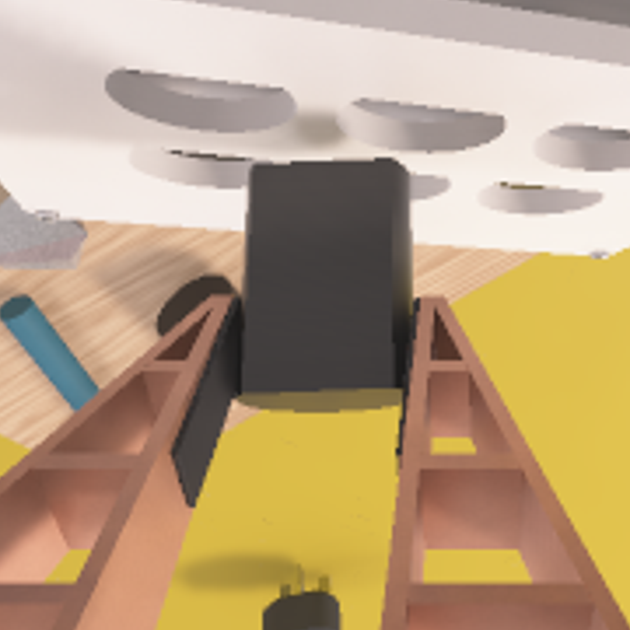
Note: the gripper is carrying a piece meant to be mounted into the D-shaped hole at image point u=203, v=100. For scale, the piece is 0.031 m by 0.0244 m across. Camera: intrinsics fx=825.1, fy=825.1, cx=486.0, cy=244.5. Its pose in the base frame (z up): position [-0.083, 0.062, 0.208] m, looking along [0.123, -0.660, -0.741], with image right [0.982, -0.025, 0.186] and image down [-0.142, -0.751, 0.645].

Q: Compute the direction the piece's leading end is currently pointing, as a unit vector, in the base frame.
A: [0.13, 0.49, -0.86]
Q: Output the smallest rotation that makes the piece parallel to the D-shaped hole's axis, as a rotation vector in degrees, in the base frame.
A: [7, -2, 0]
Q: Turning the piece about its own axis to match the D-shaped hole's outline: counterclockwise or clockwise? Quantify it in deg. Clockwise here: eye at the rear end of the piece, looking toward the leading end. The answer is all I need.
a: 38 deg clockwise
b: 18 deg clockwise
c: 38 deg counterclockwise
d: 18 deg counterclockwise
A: b
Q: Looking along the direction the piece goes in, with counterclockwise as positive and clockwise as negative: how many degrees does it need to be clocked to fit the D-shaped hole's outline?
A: -18°
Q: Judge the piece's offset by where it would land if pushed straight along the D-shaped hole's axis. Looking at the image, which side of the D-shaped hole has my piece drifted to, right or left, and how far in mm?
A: Right, 23.7 mm
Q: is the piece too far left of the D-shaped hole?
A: no
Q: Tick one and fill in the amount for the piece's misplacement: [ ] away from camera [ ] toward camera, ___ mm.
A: Away from camera, 9.1 mm
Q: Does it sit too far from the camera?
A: Yes.
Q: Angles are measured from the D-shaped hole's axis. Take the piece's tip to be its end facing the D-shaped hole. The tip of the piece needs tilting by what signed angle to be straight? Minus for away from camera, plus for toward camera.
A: +7°
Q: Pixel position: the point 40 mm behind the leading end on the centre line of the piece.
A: (327, 386)
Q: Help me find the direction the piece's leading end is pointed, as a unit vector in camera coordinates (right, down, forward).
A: [-0.04, -0.94, 0.33]
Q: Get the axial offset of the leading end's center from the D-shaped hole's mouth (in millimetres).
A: 10.2 mm
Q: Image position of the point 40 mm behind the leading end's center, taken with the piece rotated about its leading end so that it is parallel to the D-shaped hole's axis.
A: (321, 389)
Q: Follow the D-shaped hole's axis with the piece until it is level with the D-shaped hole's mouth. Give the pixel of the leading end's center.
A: (333, 130)
